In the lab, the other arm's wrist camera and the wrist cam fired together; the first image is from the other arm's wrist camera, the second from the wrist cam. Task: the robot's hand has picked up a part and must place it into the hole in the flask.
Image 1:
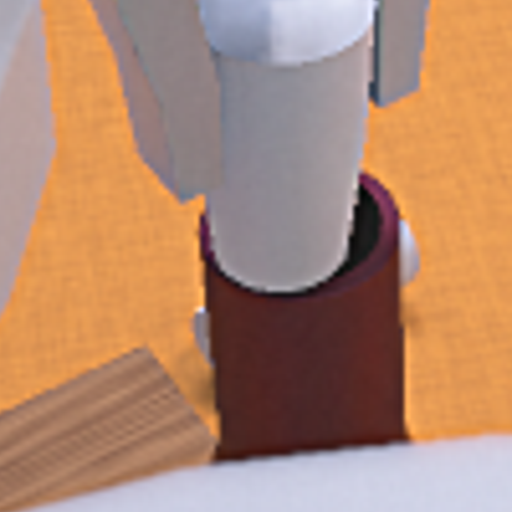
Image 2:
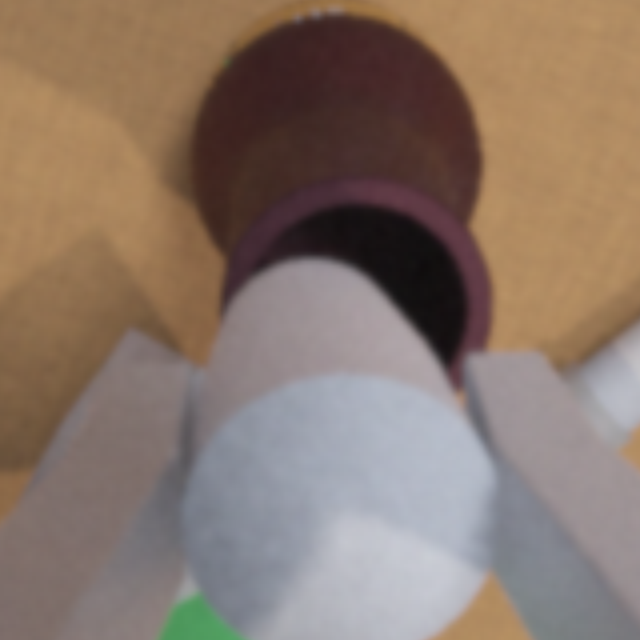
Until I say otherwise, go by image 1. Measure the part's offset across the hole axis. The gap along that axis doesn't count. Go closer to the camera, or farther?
Farther.
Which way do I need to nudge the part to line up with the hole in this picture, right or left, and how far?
Right, 3.1 mm
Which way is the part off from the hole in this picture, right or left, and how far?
Left, 3.1 mm
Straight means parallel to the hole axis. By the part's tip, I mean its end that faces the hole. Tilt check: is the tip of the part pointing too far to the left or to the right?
left
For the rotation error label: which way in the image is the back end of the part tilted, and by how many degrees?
Right, 3°
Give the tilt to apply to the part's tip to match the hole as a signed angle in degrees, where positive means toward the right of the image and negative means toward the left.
+3°
